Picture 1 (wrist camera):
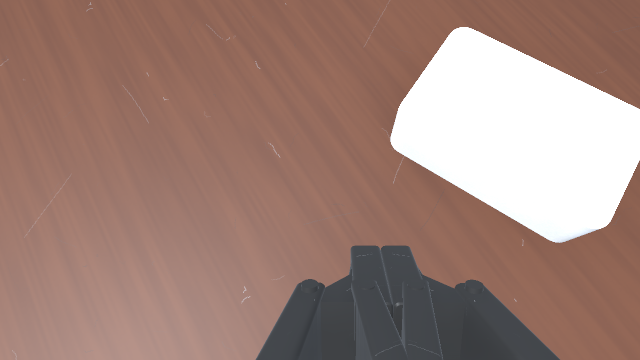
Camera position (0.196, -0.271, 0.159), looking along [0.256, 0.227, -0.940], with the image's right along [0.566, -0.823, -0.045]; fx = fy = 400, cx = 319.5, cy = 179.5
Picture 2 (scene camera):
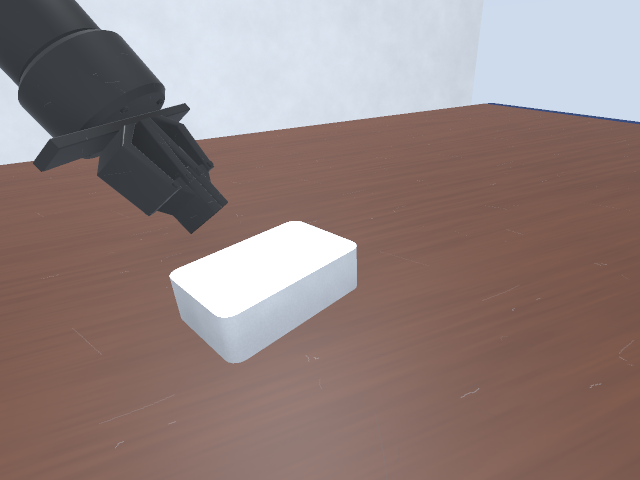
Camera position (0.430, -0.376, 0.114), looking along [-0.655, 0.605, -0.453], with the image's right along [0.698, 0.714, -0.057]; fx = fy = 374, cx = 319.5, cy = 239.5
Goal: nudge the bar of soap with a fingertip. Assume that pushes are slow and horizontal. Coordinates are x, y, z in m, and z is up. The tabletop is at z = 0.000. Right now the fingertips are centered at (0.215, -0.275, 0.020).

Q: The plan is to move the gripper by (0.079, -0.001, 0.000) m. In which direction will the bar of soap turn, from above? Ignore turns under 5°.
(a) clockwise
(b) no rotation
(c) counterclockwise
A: a

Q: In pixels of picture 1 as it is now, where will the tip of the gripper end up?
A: (488, 109)

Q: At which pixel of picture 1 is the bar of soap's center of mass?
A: (510, 132)

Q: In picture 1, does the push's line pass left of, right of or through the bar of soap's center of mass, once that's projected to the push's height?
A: Left of it
